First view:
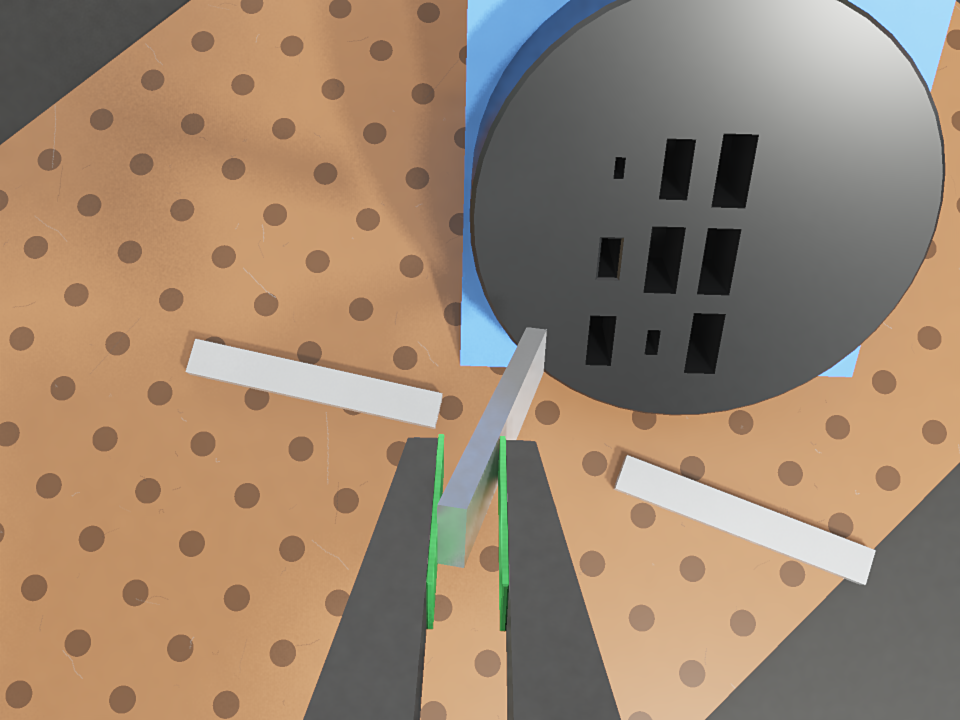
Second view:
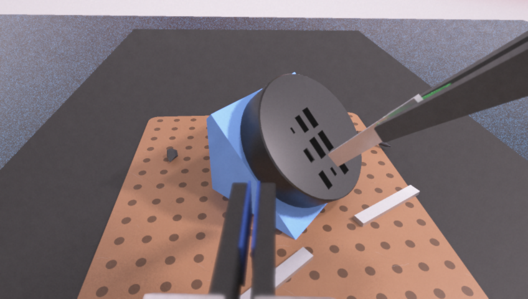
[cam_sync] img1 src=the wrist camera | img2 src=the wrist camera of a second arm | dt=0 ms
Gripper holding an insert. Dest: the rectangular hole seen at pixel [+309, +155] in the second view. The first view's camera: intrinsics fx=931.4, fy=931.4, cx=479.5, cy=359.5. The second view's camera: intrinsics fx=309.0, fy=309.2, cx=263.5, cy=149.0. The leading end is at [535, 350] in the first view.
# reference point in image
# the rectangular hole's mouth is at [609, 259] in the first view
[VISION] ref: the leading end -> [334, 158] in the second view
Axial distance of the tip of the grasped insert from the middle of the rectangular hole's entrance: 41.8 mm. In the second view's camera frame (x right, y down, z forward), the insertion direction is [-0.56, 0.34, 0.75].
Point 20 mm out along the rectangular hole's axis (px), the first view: [617, 289]
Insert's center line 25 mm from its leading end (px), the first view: [517, 388]
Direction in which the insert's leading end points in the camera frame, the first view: [0.22, -0.37, 0.90]
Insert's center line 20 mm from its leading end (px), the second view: [349, 150]
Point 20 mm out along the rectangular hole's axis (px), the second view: [324, 147]
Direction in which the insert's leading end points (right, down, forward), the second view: [-0.34, 0.35, 0.87]
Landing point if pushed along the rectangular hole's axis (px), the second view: [300, 174]
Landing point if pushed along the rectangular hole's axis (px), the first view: [529, 279]
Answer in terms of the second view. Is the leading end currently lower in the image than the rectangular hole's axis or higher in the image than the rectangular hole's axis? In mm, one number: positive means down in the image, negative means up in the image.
12.1
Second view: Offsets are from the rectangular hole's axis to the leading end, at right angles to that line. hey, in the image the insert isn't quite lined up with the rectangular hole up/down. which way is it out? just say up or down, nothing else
down
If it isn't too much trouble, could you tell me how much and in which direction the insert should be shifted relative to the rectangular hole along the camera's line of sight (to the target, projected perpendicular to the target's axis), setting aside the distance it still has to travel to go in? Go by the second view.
21.3 mm away from the camera
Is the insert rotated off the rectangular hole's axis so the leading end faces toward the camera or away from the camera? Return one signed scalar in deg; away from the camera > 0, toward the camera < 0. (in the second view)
14
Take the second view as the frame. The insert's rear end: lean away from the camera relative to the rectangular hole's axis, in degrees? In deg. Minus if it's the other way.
-14
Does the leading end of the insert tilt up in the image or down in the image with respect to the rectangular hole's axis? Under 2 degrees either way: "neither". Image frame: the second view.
Down
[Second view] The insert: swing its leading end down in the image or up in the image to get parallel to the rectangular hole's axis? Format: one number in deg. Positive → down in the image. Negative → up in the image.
-5
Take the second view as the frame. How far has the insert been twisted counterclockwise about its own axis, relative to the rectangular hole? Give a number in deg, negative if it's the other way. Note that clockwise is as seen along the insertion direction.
0
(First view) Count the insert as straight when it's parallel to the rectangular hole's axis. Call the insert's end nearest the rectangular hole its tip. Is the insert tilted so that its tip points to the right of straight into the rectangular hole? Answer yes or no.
yes
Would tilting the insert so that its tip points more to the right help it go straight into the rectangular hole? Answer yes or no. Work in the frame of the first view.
no
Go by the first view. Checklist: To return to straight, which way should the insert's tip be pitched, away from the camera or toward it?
The tip should be pitched 11° toward the camera.
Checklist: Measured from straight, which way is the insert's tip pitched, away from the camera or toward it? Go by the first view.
The tip is pitched 11° away from the camera.
